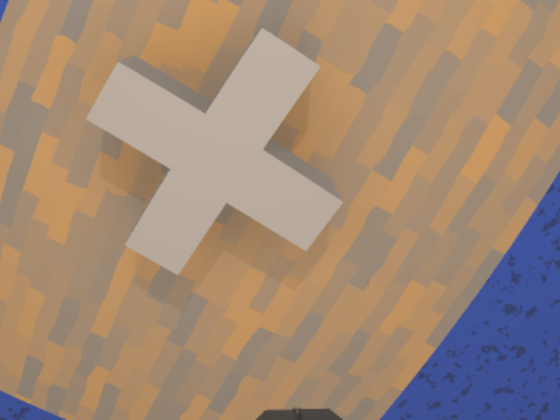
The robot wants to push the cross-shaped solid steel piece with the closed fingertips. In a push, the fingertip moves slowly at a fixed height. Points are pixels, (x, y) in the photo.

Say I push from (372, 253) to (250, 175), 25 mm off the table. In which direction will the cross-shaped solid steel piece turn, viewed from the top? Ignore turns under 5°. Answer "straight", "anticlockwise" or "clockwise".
straight
